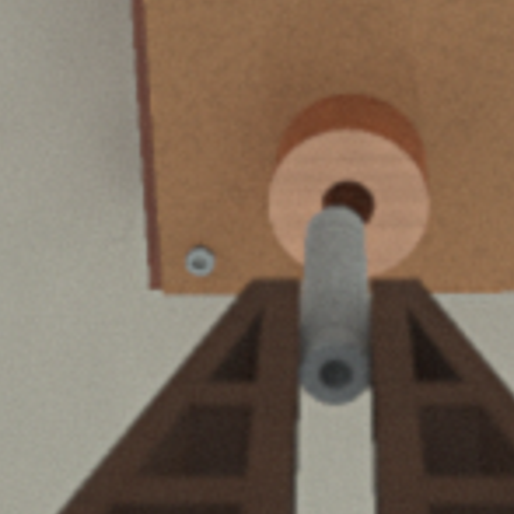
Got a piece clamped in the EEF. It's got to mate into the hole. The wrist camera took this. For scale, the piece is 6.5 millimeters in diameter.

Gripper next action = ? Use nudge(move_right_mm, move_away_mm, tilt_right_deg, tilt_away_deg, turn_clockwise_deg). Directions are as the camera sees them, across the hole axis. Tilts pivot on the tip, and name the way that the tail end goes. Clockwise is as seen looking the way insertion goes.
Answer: nudge(1.2, 7.8, -2, 1, 0)
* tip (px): [335, 235]
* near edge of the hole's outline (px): [350, 180]
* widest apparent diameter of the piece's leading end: 60 px
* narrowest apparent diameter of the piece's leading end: 55 px
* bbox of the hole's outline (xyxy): [321, 180, 375, 230]
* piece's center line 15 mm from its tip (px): [335, 299]
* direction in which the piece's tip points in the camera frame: [0.00, -0.24, 0.97]
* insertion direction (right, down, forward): [0.04, -0.25, 0.97]
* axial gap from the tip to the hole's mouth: 2.54 cm
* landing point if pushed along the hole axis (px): [343, 146]
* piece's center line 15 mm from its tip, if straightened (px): [329, 299]
